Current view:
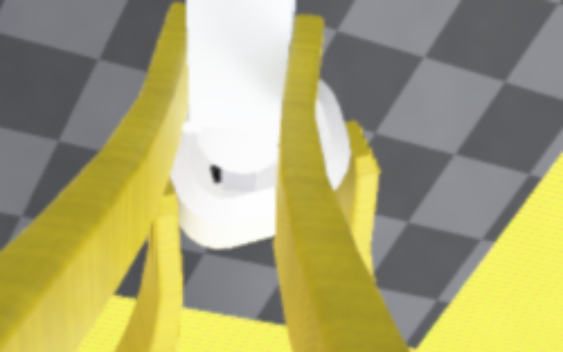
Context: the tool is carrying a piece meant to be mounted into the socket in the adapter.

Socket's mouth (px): [229, 170]
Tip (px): [240, 185]
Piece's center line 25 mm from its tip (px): [242, 28]
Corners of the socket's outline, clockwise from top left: [208, 165], [245, 156], [250, 175], [213, 184]
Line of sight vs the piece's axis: 36°
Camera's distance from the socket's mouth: 13.9 cm

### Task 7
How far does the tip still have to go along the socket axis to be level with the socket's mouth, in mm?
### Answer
Hard to tell when looking along the axis: about 0 to 13 mm. A side view would settle it.
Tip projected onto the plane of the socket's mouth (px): [237, 194]

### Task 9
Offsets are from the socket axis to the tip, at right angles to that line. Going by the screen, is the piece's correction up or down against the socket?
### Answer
The correction is up on the screen.

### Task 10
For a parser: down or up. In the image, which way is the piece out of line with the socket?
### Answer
down

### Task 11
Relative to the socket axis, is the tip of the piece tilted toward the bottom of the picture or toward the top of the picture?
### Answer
Down

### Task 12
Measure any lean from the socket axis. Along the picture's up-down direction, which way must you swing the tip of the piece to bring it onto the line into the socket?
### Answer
Upward

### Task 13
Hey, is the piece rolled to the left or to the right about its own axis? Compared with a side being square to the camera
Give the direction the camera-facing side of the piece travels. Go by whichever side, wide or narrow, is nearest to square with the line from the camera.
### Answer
Left

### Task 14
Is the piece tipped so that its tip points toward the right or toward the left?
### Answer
Its tip points toward the right.

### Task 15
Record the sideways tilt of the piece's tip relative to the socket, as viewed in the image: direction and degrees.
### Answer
Right, 2°

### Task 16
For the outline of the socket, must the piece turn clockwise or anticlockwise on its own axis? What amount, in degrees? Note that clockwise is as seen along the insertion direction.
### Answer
Anticlockwise, 22°
